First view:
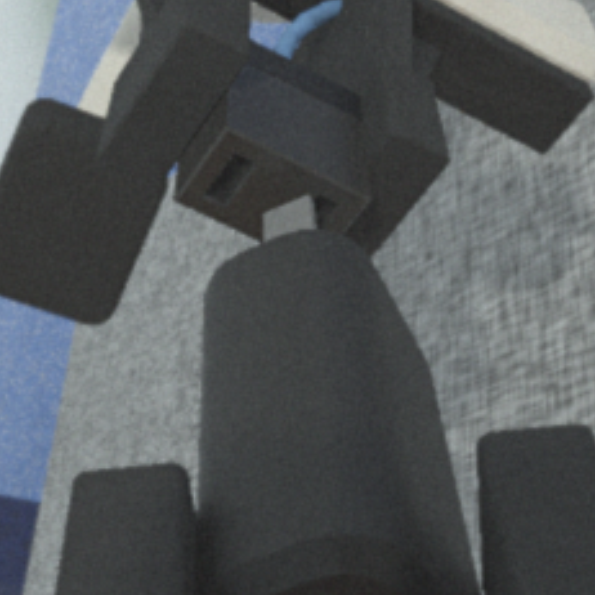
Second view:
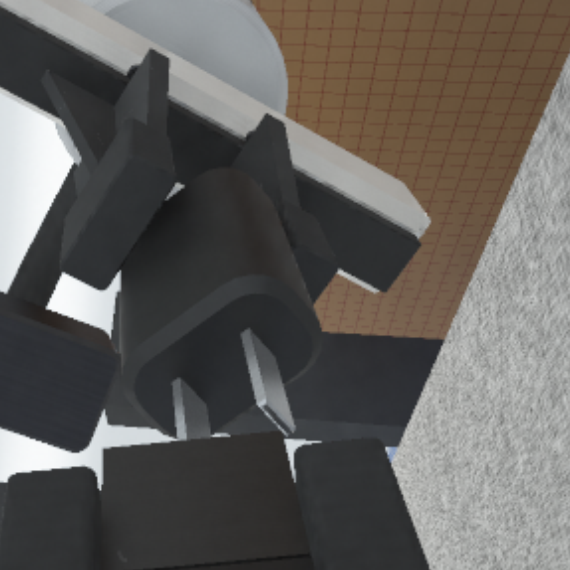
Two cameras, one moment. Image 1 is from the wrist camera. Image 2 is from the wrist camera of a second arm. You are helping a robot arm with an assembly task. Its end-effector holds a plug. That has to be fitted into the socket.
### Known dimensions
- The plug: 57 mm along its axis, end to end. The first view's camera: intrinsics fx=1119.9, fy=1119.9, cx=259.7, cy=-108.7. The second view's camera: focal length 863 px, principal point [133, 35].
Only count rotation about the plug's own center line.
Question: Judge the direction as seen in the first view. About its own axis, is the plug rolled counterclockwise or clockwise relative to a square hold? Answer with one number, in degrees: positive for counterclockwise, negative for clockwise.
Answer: +20
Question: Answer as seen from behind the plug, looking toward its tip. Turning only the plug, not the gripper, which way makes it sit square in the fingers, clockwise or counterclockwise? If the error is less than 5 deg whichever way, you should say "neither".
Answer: Clockwise
